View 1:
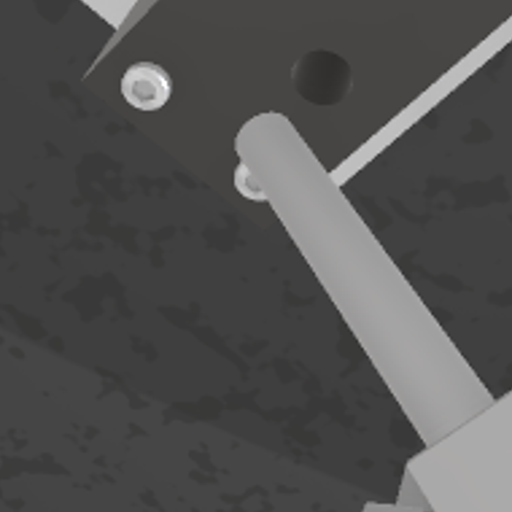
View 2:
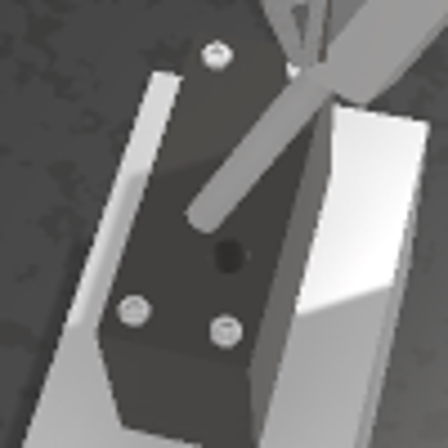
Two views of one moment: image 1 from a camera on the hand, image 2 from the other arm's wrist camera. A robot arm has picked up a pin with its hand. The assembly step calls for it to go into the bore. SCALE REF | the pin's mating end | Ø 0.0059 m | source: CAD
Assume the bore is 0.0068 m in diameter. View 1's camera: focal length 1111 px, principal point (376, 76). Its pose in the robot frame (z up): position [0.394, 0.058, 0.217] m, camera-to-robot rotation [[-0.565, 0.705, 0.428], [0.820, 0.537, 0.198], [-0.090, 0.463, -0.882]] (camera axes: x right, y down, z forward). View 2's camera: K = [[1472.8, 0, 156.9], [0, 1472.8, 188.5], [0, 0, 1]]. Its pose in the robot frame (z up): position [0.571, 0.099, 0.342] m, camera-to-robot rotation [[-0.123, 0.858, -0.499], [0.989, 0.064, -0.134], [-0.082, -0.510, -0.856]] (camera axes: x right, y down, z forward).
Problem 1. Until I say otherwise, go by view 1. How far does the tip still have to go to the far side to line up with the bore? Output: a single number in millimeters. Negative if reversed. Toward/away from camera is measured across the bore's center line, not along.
0

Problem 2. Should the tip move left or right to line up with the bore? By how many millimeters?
right, 4 mm
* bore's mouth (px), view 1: (322, 78)
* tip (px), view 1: (263, 138)
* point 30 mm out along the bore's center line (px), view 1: (275, 240)
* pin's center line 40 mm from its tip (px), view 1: (478, 448)
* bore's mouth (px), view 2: (228, 256)
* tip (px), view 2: (202, 217)
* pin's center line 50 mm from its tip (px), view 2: (363, 23)
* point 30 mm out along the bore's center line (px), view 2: (220, 167)
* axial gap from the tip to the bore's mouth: 15 mm
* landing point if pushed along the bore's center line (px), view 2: (207, 260)
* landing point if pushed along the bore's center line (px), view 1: (288, 66)
